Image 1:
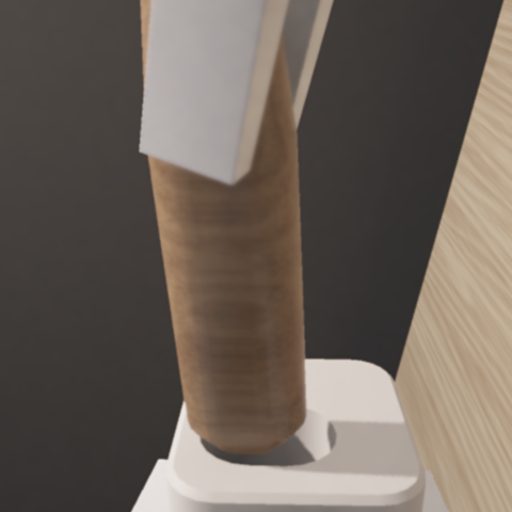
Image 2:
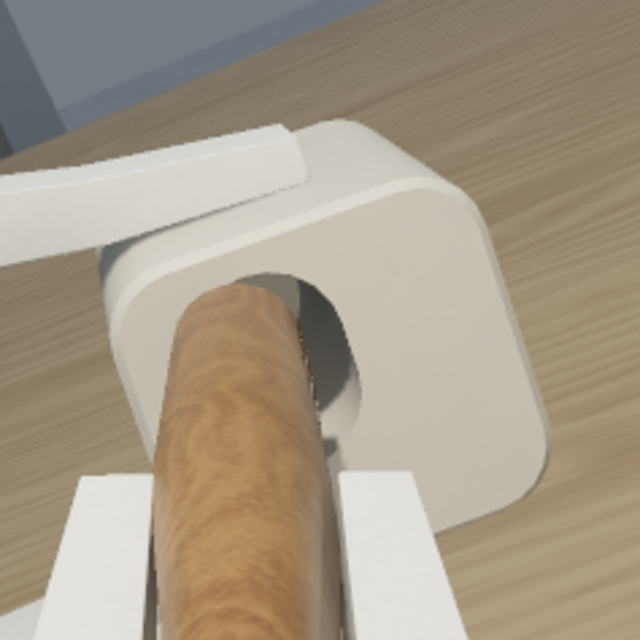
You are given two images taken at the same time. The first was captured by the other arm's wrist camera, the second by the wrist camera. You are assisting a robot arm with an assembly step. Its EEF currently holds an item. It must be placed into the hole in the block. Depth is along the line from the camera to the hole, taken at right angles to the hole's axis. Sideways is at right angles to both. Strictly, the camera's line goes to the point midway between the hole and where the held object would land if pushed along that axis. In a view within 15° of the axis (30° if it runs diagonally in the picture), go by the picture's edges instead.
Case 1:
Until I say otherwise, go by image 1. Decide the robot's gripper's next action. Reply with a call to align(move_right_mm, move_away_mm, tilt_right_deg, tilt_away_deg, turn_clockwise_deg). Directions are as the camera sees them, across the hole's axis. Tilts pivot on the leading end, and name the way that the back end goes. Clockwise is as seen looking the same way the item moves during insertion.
align(2.6, 2.2, 4, 6, -5)
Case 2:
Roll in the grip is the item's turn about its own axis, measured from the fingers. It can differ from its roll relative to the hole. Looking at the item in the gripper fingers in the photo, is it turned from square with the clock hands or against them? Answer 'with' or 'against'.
against
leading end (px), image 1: [249, 436]
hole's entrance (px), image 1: [267, 433]
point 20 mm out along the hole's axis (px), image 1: [269, 301]
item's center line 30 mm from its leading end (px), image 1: [230, 233]
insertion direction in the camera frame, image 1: [-0.01, 0.93, 0.36]
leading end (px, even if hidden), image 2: [243, 360]
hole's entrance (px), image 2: [274, 373]
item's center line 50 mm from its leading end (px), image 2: [247, 580]
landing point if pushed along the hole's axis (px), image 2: [242, 357]
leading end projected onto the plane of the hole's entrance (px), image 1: [249, 442]
